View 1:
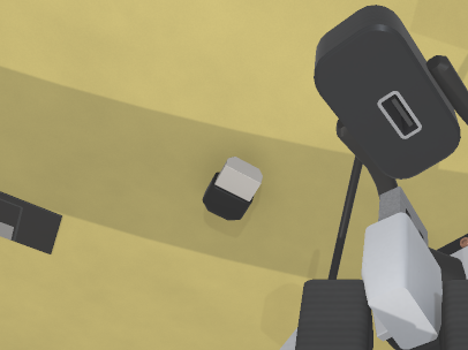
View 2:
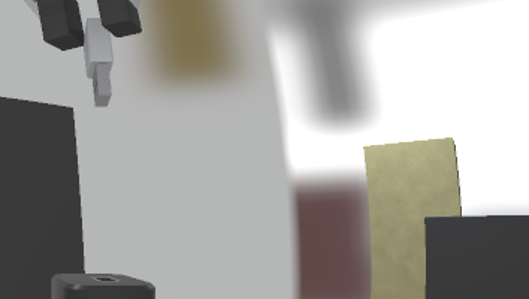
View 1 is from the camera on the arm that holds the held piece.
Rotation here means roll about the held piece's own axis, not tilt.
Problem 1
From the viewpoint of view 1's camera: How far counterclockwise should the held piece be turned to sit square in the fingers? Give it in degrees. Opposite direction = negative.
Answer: -27

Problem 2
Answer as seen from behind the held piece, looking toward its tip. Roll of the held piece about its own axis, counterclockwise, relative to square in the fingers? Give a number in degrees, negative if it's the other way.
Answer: 27
